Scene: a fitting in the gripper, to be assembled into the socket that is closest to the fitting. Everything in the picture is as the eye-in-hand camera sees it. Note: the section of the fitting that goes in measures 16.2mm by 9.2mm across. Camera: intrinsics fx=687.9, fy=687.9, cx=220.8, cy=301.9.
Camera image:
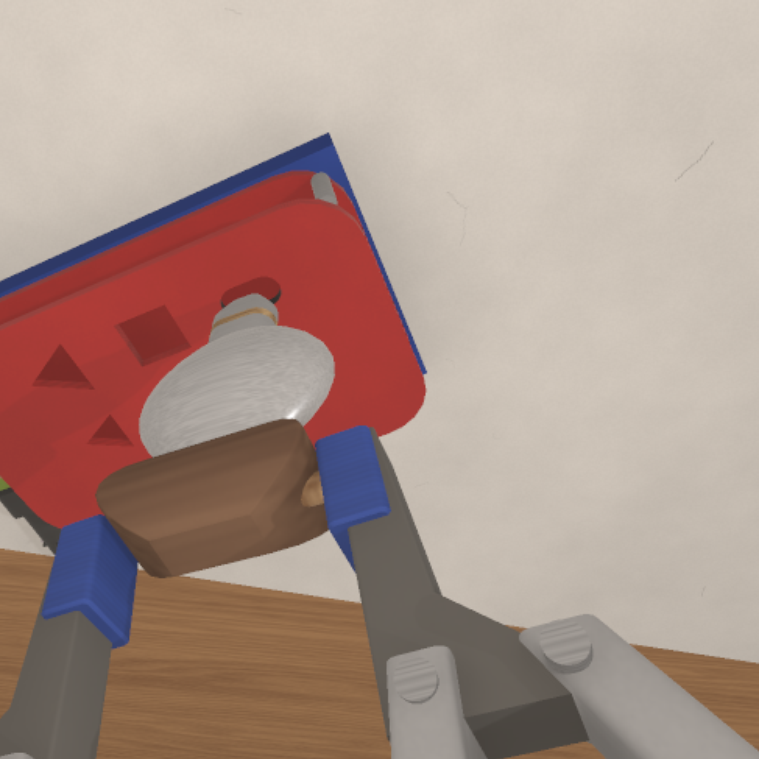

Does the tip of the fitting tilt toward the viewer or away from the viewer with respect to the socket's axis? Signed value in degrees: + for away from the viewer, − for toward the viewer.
4

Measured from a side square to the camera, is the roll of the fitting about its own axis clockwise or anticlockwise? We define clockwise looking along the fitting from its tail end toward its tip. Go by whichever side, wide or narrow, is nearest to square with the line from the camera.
anticlockwise

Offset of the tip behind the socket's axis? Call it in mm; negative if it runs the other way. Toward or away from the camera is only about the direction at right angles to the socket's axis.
-3.6

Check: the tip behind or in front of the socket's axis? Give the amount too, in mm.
3.6 mm in front

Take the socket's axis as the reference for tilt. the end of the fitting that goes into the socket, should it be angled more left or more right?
left

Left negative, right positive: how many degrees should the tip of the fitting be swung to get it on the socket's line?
-6°

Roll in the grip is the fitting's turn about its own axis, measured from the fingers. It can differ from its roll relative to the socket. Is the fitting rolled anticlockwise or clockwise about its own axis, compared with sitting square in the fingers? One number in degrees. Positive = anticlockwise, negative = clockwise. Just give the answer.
0
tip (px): (247, 305)
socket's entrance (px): (250, 297)
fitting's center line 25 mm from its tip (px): (239, 361)
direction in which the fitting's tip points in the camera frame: [0.11, -0.48, 0.87]
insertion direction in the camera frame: [0.00, -0.54, 0.84]
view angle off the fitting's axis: 29°
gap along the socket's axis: 9.3 mm
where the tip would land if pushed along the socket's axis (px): (246, 285)
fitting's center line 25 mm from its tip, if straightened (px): (251, 368)
